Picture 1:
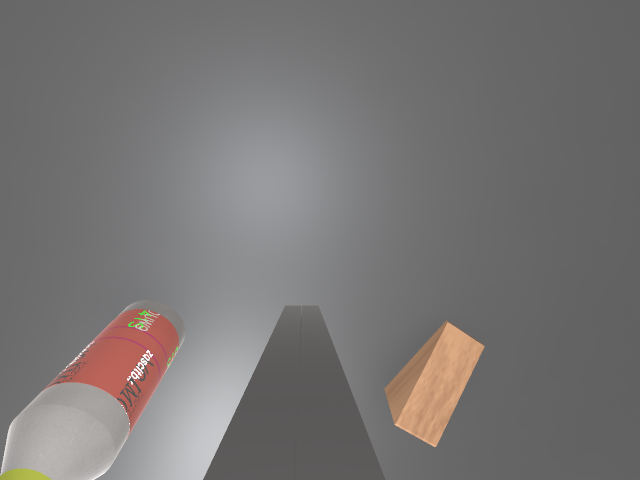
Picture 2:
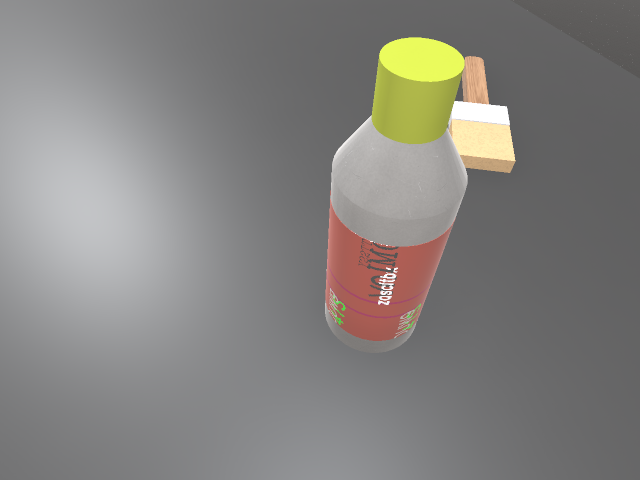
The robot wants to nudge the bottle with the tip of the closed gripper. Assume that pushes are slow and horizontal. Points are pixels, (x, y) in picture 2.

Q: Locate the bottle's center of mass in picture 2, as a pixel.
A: [385, 239]
